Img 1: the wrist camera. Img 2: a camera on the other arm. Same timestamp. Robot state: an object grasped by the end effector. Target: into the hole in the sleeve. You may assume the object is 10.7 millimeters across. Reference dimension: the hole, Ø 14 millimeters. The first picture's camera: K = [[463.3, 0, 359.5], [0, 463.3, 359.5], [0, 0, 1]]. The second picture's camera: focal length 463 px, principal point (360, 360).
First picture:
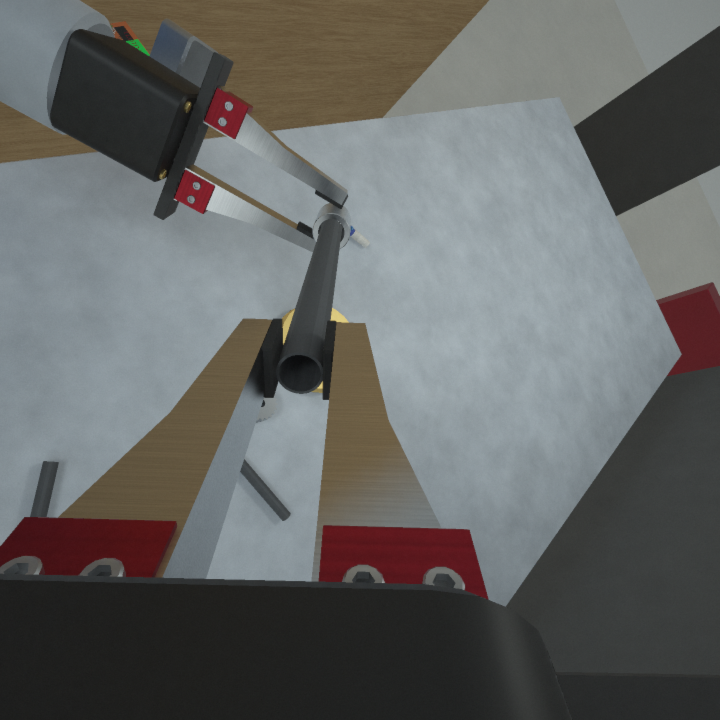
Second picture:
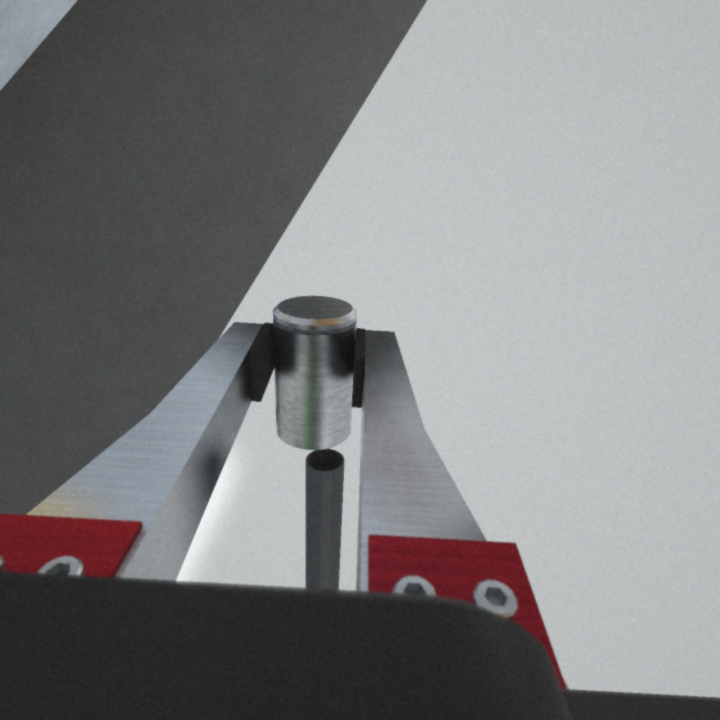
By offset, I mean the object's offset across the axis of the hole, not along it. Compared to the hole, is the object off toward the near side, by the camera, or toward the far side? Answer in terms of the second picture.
Toward the near side, 1.6 mm.

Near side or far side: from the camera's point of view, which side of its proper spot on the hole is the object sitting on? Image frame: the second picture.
Near side

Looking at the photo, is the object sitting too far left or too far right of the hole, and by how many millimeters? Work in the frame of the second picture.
Too far right, 3.1 mm

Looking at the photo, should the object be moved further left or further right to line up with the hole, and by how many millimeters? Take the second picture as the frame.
Further left, 3.1 mm

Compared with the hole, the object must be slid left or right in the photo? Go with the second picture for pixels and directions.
Left
